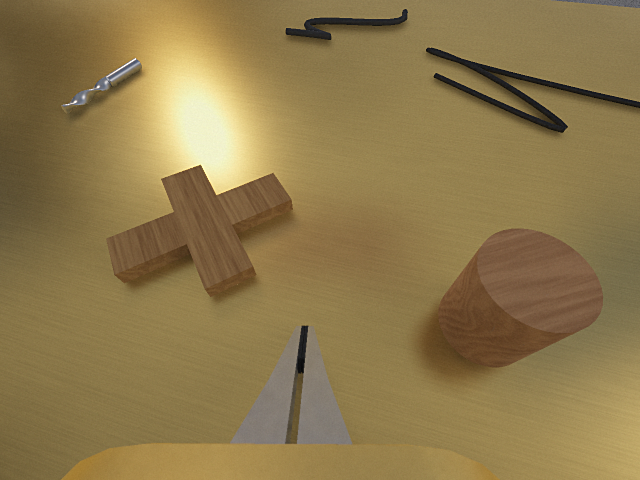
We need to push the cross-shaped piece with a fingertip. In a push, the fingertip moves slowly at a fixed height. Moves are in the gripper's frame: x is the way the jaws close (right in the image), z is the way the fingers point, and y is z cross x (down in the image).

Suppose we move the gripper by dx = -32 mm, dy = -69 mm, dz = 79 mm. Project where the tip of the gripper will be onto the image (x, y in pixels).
(264, 185)

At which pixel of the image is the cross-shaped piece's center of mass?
(205, 223)

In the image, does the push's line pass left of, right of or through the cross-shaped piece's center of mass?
Right of it

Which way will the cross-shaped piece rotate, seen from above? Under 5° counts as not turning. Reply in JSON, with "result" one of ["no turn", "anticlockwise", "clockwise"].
{"result": "anticlockwise"}

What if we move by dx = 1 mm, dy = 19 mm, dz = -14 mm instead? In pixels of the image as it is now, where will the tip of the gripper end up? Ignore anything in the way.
(305, 382)
